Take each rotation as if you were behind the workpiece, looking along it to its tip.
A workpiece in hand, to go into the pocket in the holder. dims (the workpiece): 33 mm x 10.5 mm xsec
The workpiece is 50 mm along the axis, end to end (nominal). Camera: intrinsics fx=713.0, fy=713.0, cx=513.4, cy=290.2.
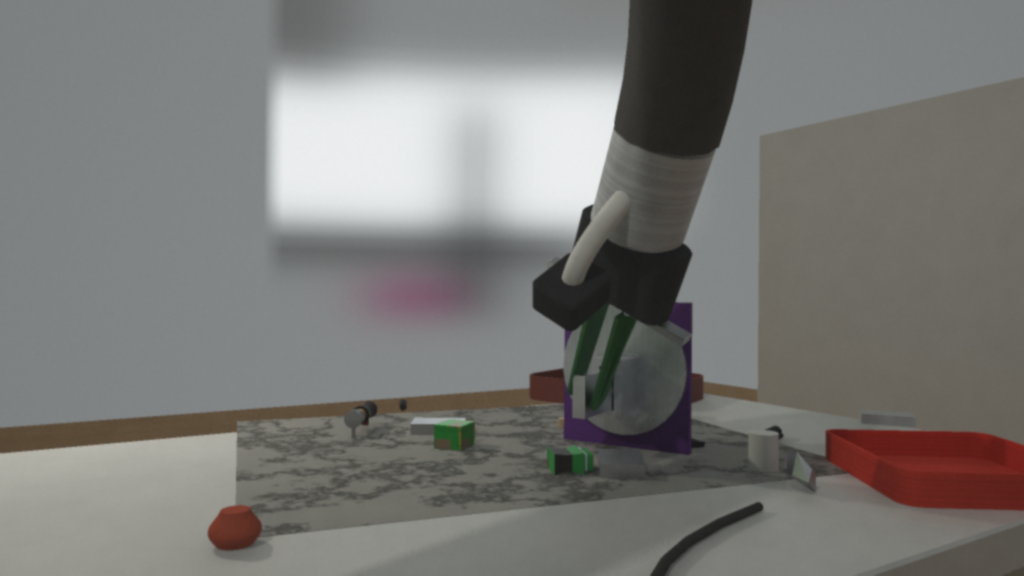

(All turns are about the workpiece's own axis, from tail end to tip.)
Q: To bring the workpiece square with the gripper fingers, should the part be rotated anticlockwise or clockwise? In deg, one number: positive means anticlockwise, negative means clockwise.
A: -28
